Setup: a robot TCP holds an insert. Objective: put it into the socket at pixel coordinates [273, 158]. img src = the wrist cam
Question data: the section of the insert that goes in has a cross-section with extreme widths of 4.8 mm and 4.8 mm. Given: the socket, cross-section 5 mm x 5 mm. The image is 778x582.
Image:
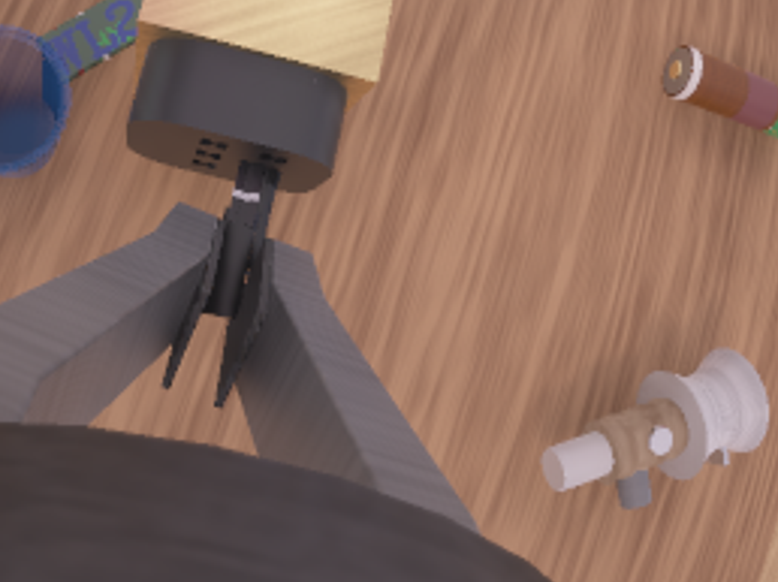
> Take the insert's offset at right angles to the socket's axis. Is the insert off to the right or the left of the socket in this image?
The left

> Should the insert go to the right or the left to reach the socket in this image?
The right

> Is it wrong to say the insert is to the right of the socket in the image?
Yes
